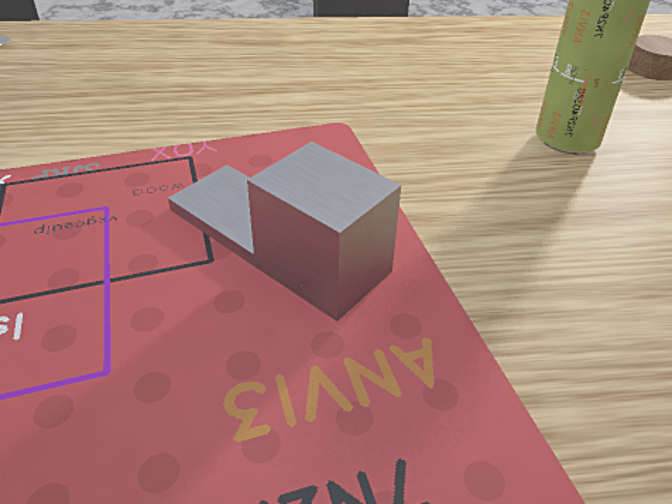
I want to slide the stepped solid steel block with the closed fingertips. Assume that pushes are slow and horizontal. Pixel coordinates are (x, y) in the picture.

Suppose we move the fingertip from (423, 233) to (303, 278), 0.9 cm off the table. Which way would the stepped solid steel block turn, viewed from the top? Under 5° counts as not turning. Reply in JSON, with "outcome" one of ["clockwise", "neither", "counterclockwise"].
{"outcome": "clockwise"}
